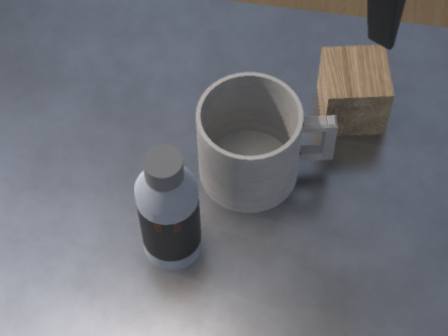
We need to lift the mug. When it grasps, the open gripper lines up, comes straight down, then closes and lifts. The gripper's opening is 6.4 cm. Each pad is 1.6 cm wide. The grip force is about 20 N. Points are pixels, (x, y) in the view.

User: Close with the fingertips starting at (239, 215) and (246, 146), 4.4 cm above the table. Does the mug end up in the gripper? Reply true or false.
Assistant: true
